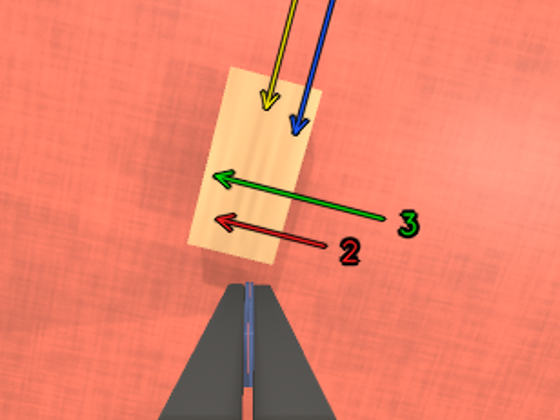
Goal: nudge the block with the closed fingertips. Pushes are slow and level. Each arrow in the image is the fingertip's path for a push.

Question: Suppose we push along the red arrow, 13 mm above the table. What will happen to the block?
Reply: It slides, and turns clockwise by about 45° (seen from above).
